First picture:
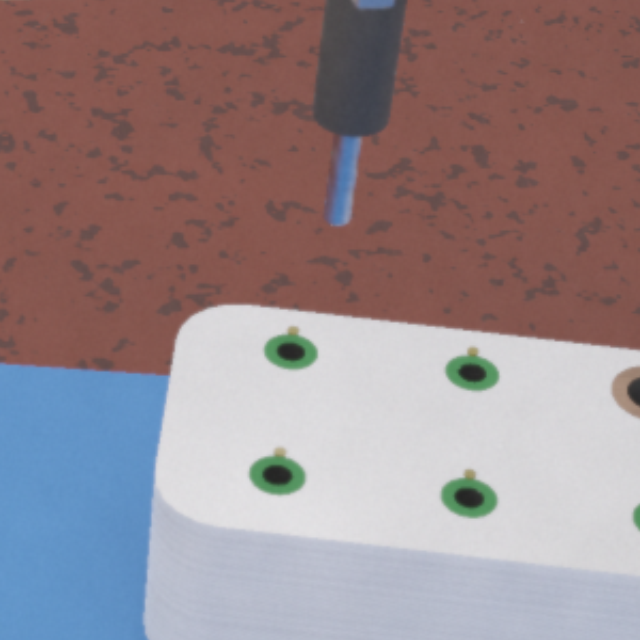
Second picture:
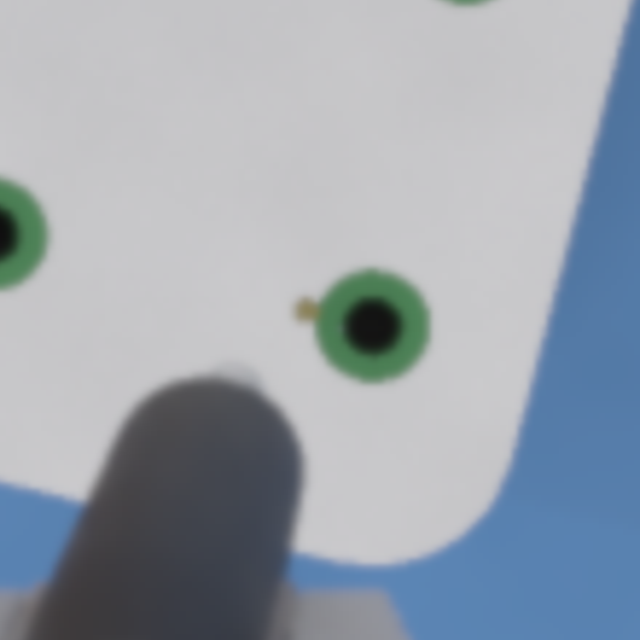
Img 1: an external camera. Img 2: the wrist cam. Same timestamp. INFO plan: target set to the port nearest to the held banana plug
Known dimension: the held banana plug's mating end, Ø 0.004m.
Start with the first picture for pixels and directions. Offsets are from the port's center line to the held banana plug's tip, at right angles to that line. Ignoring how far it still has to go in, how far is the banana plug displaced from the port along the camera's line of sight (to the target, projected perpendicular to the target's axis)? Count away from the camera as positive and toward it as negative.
+8.3 mm
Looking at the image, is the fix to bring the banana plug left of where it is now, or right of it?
The fix is to bring it left.
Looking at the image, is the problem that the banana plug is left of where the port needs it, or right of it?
It's right of it.
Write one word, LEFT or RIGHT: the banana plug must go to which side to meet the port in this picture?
LEFT
